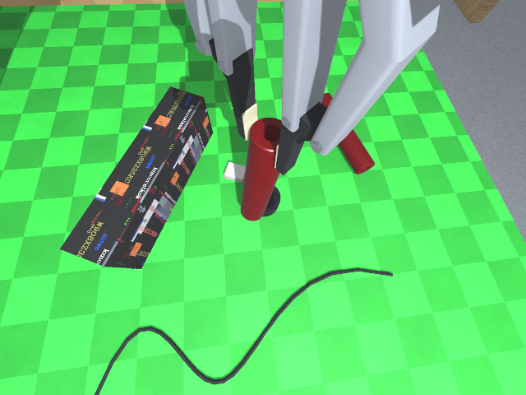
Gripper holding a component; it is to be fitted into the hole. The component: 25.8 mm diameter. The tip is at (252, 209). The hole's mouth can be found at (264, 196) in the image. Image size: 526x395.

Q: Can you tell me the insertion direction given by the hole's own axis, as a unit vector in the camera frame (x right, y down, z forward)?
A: [-0.05, 0.35, 0.94]
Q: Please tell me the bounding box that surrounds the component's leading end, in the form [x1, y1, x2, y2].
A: [240, 199, 264, 221]
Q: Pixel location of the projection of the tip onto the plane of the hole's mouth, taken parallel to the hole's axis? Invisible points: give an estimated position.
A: (252, 212)
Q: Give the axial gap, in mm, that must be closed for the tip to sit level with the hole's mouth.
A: Can't tell exactly at this size: probably 0 to 26 mm. A closer look would settle it.
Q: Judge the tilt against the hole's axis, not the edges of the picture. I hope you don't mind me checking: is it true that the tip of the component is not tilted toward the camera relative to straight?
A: No
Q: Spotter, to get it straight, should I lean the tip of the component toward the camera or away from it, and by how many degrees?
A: Away from the camera, 5°
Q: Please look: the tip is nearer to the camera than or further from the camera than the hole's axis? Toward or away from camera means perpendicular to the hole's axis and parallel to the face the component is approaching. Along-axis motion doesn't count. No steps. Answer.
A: Nearer
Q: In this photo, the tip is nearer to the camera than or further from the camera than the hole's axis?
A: Nearer
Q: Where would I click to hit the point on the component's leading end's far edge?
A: (253, 199)
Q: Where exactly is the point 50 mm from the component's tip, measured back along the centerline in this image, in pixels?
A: (257, 188)
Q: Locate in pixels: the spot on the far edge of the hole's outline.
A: (265, 186)
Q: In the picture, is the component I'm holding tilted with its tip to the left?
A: Yes
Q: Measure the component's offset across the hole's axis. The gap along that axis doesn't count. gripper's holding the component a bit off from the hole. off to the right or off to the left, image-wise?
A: to the left
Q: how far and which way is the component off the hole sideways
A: 12.4 mm left
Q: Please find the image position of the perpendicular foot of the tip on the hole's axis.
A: (265, 193)
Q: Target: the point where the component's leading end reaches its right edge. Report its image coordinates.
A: (264, 211)
